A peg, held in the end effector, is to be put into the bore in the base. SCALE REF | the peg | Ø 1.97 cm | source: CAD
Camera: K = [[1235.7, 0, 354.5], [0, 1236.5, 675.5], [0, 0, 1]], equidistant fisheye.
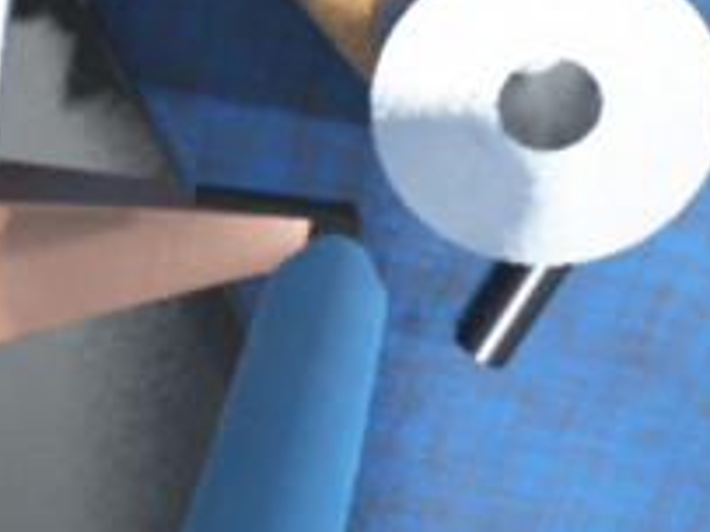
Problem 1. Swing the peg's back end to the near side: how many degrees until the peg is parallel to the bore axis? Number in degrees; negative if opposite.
-1
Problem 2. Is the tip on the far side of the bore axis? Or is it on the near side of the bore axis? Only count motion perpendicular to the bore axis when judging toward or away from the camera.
far side
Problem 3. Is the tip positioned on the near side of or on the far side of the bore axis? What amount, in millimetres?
far side, 8.0 mm
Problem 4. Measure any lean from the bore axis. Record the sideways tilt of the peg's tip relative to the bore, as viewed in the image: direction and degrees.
Right, 7°
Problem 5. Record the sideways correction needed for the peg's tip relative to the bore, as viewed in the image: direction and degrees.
Left, 7°
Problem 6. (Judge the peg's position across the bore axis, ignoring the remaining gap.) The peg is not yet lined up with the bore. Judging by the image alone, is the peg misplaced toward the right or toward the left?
Toward the left
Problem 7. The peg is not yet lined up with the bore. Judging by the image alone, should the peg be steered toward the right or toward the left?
Toward the right
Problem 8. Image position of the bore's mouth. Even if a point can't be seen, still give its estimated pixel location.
(550, 104)
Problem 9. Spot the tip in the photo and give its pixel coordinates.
(335, 265)
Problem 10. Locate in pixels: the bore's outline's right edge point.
(604, 99)
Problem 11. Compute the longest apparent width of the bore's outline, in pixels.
109 px
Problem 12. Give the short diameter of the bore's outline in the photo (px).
97 px
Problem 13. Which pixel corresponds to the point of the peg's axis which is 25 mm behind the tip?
(313, 348)
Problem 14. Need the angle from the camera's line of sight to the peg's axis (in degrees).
31 degrees
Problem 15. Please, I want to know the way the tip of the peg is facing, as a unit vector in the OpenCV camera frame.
[0.12, -0.75, 0.65]
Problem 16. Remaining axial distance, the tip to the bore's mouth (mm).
36.8 mm
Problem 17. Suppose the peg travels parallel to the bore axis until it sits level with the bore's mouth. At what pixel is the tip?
(337, 169)
